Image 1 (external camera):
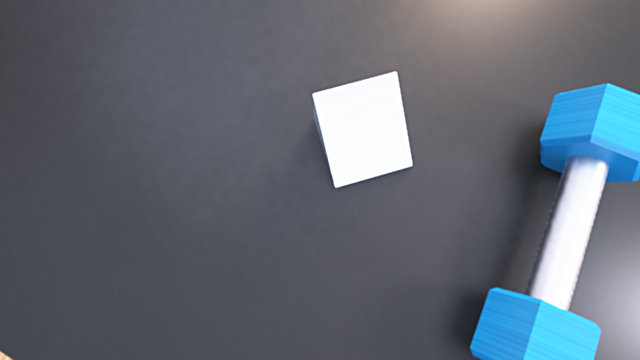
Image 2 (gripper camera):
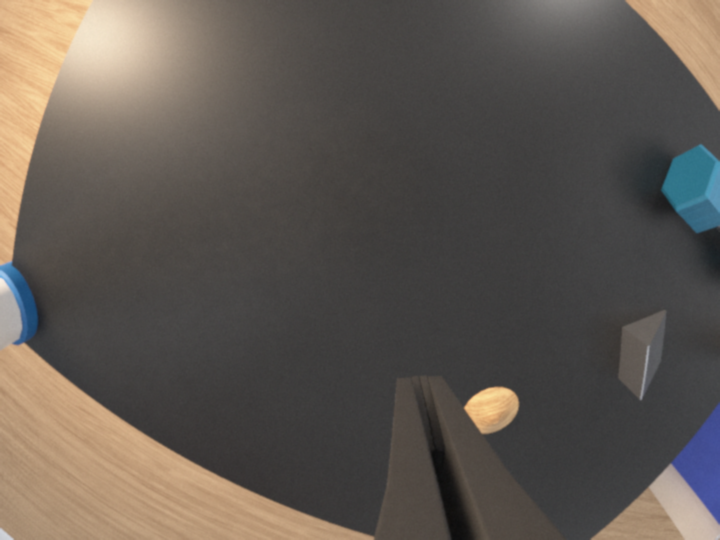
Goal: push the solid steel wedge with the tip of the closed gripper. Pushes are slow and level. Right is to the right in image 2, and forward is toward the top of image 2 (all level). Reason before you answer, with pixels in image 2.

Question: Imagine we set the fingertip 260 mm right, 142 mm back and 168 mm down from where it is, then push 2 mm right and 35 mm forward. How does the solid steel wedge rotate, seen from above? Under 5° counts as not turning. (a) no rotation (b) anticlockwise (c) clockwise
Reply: Center of mass: (644, 353)
Path: (640, 393) to (652, 362)
Looking along the push, its line passes 13 mm right of the center of mass.
Pushing on the right turns it counterclockwise.
Answer: b
